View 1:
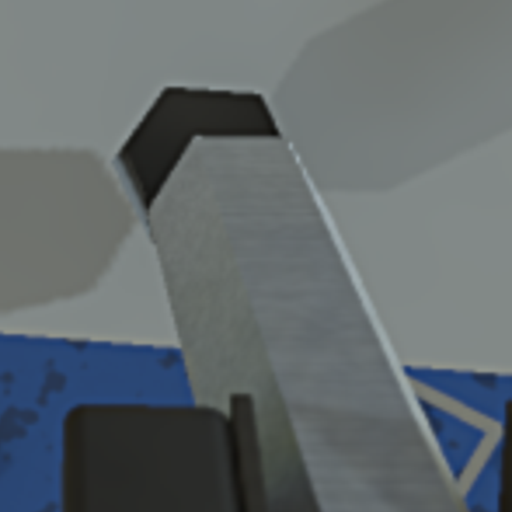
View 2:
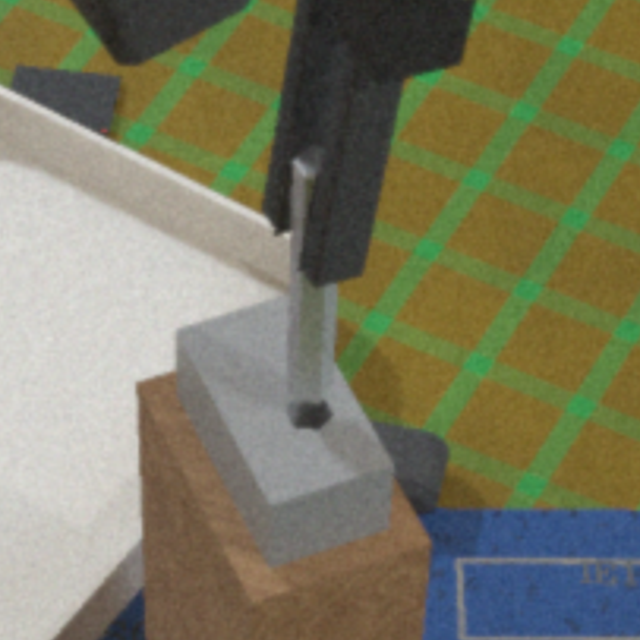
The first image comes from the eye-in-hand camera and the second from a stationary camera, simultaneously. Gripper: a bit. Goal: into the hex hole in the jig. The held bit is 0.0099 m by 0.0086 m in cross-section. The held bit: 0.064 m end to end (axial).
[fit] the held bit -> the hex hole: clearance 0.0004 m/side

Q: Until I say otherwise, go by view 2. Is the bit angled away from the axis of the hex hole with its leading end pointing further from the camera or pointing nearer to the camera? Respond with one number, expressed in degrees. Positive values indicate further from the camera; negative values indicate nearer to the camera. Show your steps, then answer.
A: If it were straight, the bit would be seen about 41° from end-on
It's seen about 43° from end-on
Its rear end leans 43 - 41 = 2° further from the camera, so its leading end points nearer to the camera
=> -2

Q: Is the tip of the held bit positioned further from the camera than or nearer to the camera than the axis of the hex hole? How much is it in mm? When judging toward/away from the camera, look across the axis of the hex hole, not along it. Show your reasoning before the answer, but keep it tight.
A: View 2: leading end at (309, 389), hex hole at (308, 412)
View 1: leading end at (236, 209), hex hole at (205, 169)
Let g be the gap along the axis, d the offset away from view 2's camera, and s the offset to the right in view 2
s ≈ -0.1 mm
In view 2 it looks 4.8 mm out along the axis: 0.65 g + 0.76 d = 4.8
In view 1 it looks 1.1 mm across the axis (right is positive): 0.73 d - 0.69 s = 1.1
Solving: g = 5.7 mm, d = 1.4 mm
=> Further, 1.4 mm

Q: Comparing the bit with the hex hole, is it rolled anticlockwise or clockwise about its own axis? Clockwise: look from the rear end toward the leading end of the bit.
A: Anticlockwise

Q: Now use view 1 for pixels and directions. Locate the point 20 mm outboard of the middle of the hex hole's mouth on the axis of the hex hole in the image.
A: (232, 281)

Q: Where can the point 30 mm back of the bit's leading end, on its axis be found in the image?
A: (315, 426)

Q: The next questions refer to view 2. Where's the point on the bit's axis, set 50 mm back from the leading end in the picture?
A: (316, 215)

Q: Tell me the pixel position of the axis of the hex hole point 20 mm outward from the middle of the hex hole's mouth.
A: (311, 349)

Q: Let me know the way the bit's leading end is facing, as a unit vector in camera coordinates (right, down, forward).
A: [-0.03, 0.58, 0.81]

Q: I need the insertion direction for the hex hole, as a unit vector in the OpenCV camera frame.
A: [-0.02, 0.55, 0.84]

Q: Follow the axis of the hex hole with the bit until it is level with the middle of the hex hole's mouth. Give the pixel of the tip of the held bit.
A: (308, 407)

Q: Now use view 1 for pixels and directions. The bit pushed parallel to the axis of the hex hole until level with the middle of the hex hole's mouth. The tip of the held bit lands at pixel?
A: (229, 179)
